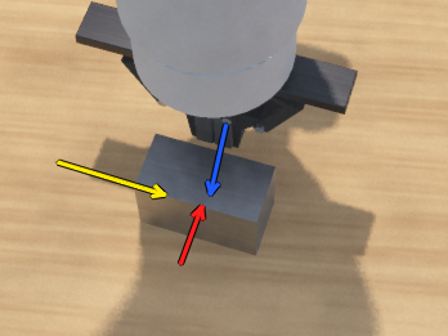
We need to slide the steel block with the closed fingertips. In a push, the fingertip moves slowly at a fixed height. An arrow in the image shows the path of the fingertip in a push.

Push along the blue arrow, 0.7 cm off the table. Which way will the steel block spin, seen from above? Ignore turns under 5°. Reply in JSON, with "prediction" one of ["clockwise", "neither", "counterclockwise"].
{"prediction": "neither"}

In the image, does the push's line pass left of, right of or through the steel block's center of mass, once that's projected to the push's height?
Through it

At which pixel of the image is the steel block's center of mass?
(206, 195)

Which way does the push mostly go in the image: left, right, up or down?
down

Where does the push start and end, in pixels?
From (226, 125) to (210, 193)
